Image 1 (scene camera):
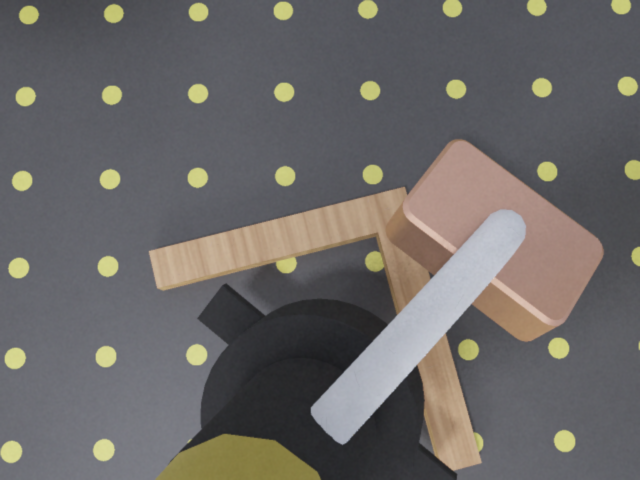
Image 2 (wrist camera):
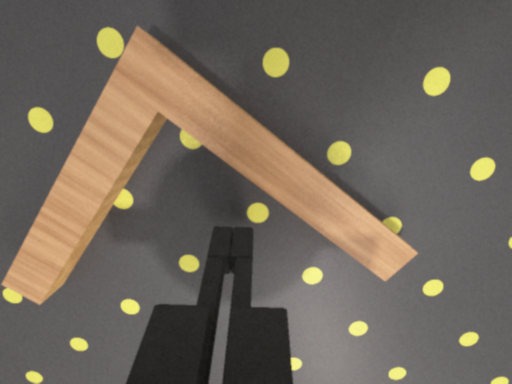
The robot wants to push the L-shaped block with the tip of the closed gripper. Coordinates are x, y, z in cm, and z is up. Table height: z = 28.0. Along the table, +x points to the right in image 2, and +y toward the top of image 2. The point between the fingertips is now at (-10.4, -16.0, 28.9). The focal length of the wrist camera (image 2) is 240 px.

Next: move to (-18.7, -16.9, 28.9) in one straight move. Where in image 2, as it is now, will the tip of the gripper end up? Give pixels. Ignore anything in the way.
(58, 252)

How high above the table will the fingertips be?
0.9 cm

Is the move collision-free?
No.

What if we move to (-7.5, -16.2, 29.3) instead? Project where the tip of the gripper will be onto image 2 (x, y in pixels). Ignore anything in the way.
(298, 245)

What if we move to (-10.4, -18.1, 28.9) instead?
(235, 275)
